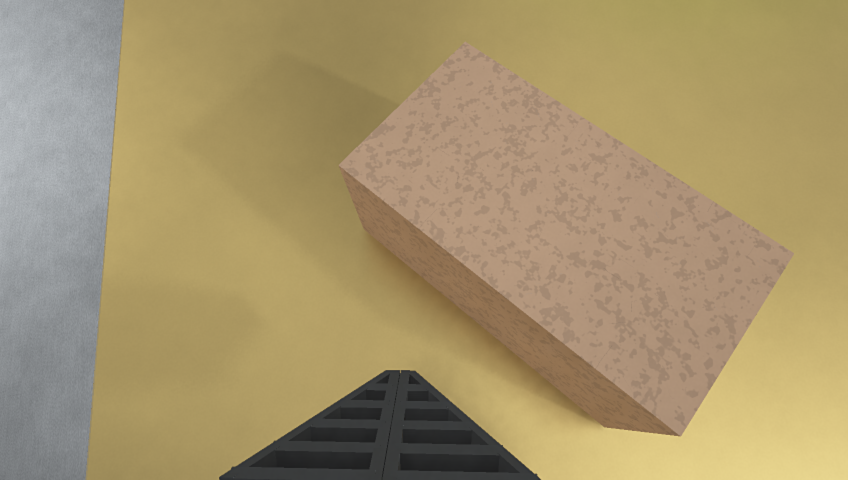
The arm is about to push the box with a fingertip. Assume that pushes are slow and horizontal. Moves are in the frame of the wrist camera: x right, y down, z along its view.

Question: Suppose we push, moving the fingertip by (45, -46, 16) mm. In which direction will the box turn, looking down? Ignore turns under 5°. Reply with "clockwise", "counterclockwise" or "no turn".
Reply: no turn
